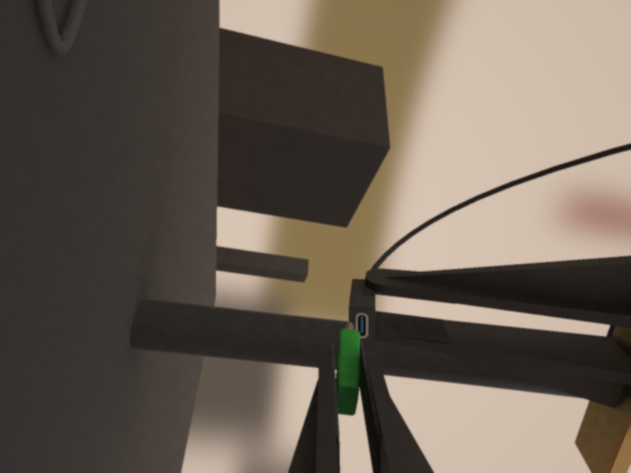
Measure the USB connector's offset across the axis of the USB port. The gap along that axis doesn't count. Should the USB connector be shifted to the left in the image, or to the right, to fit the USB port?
It should be shifted to the right.

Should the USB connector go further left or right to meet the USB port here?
right

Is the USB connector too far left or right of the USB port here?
left

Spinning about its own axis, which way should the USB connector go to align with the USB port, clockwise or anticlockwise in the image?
It should go anticlockwise.

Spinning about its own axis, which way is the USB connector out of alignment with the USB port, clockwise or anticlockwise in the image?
It's out clockwise.

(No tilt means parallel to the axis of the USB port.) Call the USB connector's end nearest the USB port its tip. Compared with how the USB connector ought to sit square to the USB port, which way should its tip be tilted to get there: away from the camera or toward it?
Toward it

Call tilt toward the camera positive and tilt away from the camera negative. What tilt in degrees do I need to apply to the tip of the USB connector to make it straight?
+4°

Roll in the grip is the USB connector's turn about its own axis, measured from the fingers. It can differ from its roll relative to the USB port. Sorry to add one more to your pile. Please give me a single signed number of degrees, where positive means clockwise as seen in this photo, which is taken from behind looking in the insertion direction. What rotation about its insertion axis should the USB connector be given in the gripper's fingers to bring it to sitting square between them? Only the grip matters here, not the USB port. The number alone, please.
-5

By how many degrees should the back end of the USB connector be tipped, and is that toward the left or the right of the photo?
2°, toward the left.

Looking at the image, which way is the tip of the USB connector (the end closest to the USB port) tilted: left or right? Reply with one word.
left
